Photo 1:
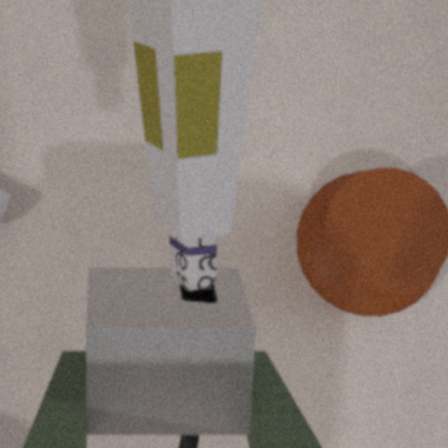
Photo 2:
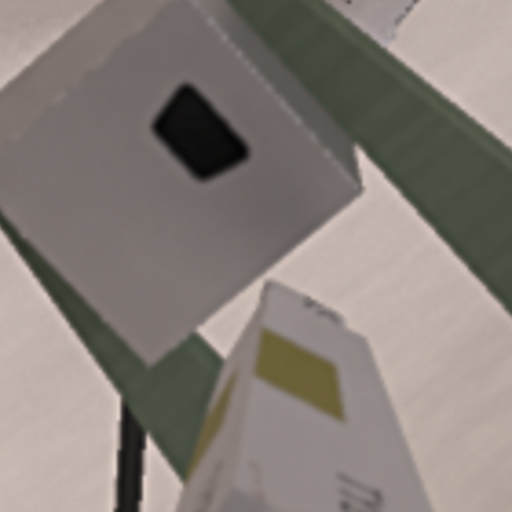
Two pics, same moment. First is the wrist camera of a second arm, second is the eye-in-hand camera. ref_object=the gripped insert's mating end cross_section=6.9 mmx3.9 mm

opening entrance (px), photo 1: (198, 291)
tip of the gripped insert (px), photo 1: (191, 283)
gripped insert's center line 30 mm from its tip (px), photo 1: (192, 39)
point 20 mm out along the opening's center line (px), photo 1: (203, 152)
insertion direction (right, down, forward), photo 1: [0.00, 0.91, 0.41]
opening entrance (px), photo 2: (197, 136)
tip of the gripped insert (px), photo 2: (295, 311)
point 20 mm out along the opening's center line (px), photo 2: (202, 231)
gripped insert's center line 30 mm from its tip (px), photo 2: (296, 480)
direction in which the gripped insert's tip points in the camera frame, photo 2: [0.03, -0.48, 0.88]
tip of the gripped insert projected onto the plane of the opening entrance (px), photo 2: (291, 277)
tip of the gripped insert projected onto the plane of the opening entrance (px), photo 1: (190, 333)
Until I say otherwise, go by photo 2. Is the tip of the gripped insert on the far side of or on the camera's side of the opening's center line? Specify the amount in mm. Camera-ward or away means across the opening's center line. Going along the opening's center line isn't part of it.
far side, 12.0 mm
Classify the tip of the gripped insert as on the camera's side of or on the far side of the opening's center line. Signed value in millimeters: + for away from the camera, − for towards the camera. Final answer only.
12.0
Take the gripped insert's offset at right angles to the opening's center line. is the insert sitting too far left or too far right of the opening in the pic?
too far right
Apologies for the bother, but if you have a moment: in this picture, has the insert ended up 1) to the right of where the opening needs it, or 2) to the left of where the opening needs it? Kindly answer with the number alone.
1
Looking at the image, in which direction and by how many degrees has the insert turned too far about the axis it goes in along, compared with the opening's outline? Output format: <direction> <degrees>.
counterclockwise 20.2
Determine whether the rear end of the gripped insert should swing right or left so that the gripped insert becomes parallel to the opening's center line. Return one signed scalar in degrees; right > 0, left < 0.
2.4
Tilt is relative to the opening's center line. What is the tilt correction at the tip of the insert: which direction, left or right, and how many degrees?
Left, 2.4°
